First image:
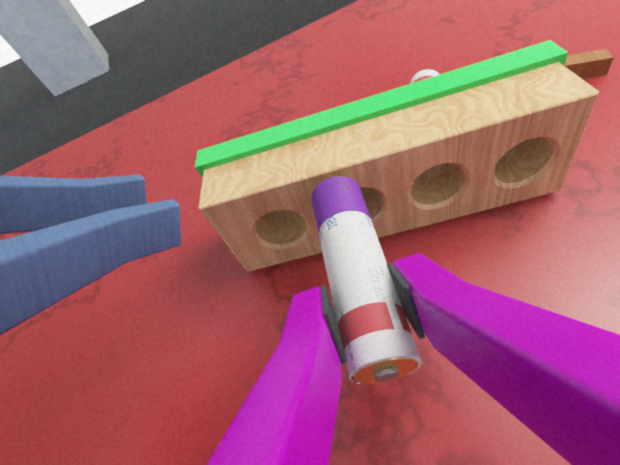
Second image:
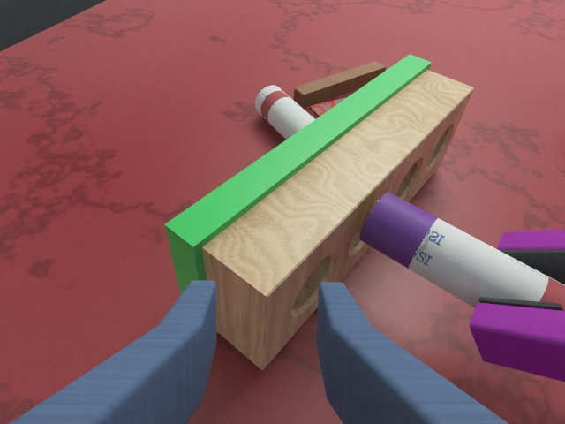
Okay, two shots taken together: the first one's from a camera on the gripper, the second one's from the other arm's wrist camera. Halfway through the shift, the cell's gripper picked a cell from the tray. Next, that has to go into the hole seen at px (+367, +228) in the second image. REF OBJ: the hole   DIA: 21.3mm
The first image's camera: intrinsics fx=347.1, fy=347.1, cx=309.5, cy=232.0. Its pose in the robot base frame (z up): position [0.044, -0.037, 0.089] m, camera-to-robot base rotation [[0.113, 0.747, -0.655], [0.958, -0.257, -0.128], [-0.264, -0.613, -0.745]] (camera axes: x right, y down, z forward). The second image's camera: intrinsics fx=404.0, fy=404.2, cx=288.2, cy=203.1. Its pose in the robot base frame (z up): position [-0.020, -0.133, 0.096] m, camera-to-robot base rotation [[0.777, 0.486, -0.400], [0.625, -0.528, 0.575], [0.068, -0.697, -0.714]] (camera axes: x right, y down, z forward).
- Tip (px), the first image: (335, 194)
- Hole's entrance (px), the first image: (357, 209)
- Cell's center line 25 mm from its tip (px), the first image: (350, 247)
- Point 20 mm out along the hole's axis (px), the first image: (368, 248)
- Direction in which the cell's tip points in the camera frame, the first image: [-0.14, -0.75, 0.65]
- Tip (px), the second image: (373, 215)
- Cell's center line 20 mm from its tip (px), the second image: (430, 247)
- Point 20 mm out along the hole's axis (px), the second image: (416, 257)
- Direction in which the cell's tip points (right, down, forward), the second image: [-0.79, -0.48, 0.37]
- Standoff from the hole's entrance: 3.2 mm
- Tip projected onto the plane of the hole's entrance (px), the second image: (365, 211)
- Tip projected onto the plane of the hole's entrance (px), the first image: (334, 189)
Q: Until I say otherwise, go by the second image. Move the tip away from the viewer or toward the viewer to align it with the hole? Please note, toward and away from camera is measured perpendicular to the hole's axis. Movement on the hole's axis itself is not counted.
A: Away
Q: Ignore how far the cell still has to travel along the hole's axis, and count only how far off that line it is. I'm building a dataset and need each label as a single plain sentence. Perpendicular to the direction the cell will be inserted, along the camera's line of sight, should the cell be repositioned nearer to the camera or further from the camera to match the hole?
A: It should be repositioned further from the camera.
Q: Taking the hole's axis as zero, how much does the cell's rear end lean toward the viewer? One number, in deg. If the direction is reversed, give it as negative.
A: -1.7
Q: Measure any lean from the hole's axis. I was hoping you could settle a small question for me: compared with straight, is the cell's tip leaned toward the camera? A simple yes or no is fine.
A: Yes
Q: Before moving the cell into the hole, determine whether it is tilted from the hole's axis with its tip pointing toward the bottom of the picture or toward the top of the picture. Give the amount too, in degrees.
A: 0.8° down
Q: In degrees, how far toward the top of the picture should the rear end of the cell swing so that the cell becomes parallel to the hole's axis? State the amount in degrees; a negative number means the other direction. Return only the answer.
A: -0.8
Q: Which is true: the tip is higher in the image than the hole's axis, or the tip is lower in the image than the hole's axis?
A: Higher
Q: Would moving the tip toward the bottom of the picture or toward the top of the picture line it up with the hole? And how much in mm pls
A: 4.9 mm down
